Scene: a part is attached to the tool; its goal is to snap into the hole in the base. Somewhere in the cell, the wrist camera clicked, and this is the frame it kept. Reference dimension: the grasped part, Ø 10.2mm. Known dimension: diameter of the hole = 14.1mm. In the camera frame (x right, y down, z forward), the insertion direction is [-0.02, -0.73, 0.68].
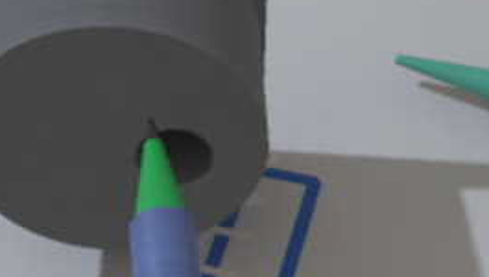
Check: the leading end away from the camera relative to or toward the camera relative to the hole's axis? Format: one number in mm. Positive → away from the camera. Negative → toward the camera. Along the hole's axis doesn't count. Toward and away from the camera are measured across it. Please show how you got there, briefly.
Leading end at (150, 120), hole at (173, 157)
Gap along the axis ≈ 1.7 mm
Pushed straight in, it lands at (151, 113)
Its miss has a component of 43.9 px toward the camera
Scale that way ≈ 4.11 px/mm
Offset = 43.9 / 4.11 = 10.7 mm
Answer: -10.7

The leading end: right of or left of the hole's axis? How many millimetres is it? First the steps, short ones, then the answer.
Leading end at (150, 120), hole at (173, 157)
Gap along the axis ≈ 1.7 mm
Pushed straight in, it lands at (151, 113)
Its miss has a component of 23.5 px left
Scale that way ≈ 5.74 px/mm
Offset = 23.5 / 5.74 = 4.1 mm
Answer: Left, 4.1 mm

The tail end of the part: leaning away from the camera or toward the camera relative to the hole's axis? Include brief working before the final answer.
If it were straight, the part would be seen about 43° from end-on
It's seen about 48° from end-on
Its tail end leans 48 - 43 = 5° away from the camera, so its leading end points toward the camera
Answer: Away

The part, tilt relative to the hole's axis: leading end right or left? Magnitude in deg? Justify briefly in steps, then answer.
Leading end at (150, 120)
20 mm back along its center line: (160, 213)
If it were straight, that would be at (148, 208)
The difference has a component of 12.2 px right
At about 6.38 px/mm, that's 12.2 / 6.38 = 1.9 mm
Its tail end leans asin(1.9 / 20) = 5° that way, so its leading end points left
Answer: Left, 5 degrees

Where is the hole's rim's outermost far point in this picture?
(173, 184)

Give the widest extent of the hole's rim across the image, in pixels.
79 px

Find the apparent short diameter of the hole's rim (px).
55 px

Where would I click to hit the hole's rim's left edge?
(134, 157)

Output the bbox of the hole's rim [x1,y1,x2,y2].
[134, 129, 213, 184]
